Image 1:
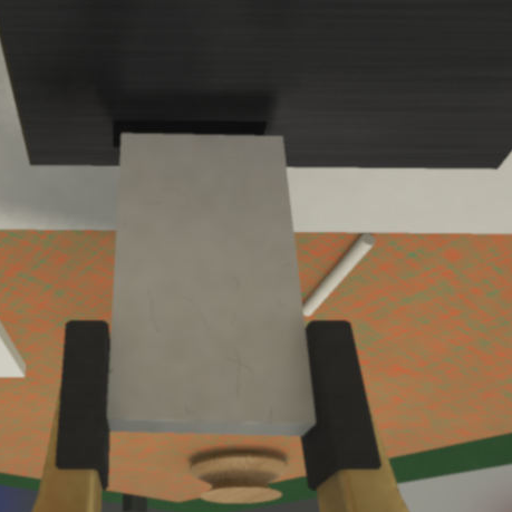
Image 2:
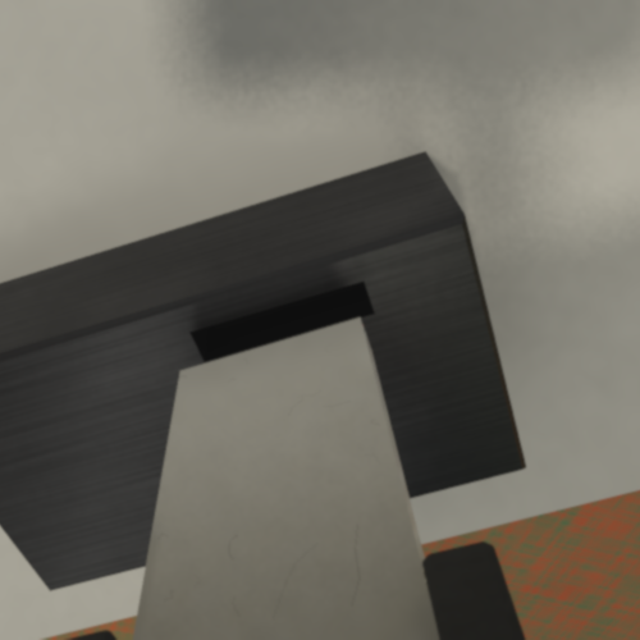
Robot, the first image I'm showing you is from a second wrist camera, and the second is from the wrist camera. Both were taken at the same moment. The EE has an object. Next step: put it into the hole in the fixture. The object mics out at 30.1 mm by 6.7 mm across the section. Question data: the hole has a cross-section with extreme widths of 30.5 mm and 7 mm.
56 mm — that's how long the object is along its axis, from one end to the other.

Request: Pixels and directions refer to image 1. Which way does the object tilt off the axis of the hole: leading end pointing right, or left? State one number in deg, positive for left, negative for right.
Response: -1.1

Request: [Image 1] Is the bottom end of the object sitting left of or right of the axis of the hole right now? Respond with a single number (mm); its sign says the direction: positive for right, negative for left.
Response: 2

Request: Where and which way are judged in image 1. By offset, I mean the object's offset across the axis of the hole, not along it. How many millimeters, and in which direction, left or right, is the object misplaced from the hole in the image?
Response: 2 mm, right

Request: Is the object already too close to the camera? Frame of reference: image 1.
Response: Yes

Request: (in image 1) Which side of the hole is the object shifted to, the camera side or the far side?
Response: The camera side, 2 mm.

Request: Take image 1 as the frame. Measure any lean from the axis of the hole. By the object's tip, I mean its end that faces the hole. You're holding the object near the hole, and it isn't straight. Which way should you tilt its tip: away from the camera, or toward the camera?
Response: away
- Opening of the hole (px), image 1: (188,134)
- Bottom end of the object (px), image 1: (200,147)
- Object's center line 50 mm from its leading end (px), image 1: (207,392)
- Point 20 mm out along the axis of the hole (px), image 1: (191,212)
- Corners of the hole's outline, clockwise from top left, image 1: (111,119), (267,120), (260,148), (113,147)
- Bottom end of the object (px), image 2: (275,359)
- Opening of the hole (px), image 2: (282,323)
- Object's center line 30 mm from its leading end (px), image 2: (281,536)
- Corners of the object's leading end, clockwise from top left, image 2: (180,369), (360,316), (371,349), (195,400)
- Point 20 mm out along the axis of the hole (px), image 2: (286,417)
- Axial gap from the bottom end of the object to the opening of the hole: 6 mm
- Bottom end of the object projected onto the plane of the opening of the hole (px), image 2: (275,335)
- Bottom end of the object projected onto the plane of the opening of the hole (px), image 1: (198,126)
